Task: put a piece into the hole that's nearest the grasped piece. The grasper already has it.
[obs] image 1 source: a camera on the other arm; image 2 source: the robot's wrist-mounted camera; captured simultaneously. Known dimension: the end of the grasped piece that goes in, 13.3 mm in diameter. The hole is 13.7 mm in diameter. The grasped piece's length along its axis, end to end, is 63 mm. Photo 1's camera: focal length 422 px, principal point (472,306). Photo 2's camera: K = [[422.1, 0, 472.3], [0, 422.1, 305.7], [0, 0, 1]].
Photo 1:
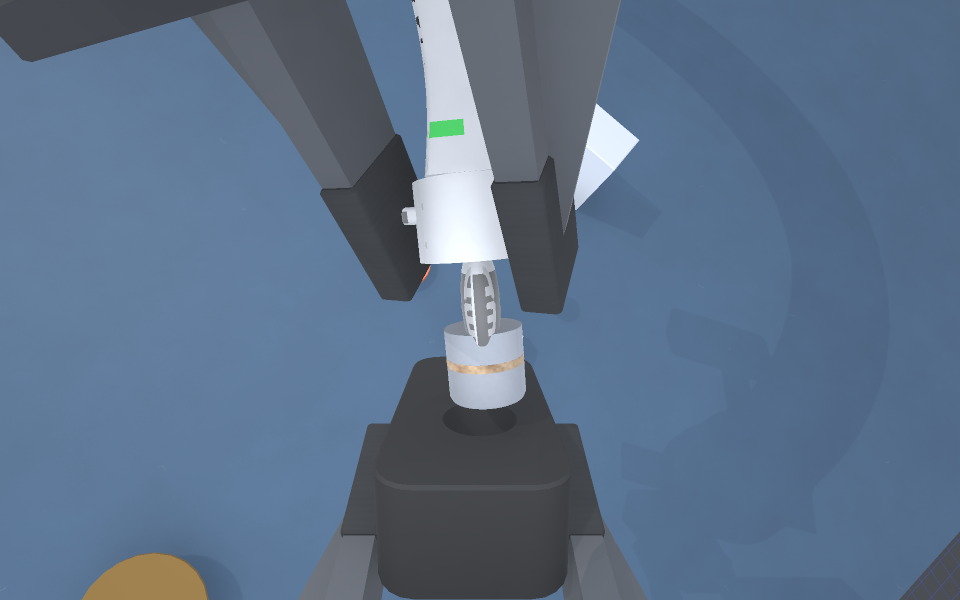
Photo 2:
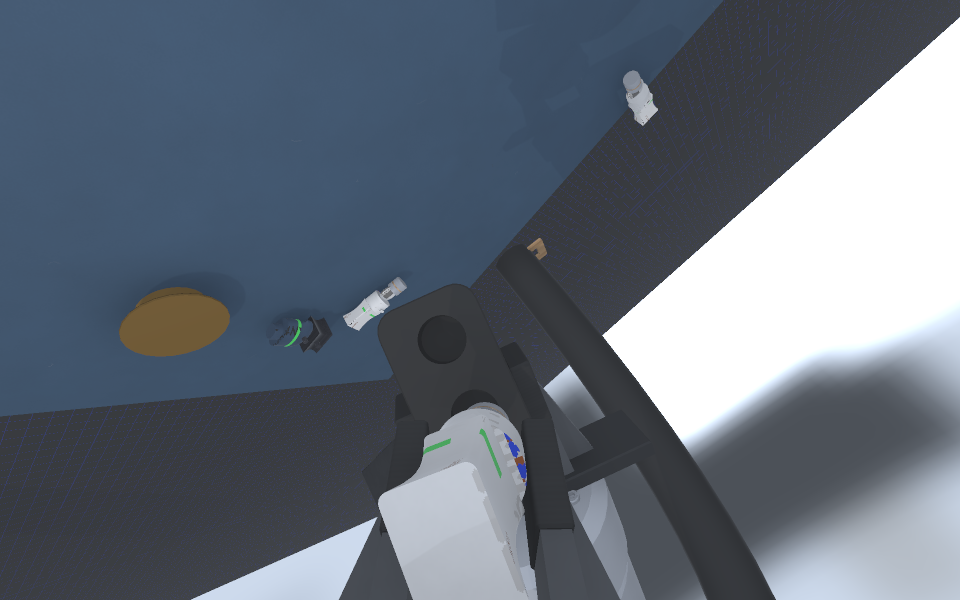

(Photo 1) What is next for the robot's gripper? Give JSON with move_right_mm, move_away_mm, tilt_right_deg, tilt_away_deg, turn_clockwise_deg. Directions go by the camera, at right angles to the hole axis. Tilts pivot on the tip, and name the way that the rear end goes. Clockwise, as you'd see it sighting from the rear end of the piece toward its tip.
{"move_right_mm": -1.5, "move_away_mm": 3.0, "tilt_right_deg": 5, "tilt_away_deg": -1, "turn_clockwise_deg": 0}
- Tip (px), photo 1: (488,394)
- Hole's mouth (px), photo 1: (479,417)
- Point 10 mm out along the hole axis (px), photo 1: (479,366)
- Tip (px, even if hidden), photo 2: (485,427)
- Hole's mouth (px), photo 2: (475,414)
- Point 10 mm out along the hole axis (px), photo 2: (475,422)
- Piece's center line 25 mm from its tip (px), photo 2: (478,456)
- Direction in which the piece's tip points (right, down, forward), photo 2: [0.09, 0.05, 0.99]
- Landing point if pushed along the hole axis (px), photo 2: (484,422)
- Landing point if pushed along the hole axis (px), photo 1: (487,425)
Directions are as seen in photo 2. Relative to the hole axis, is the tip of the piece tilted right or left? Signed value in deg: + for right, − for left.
+4.9
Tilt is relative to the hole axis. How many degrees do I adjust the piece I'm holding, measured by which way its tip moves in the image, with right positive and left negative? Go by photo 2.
-4.9°
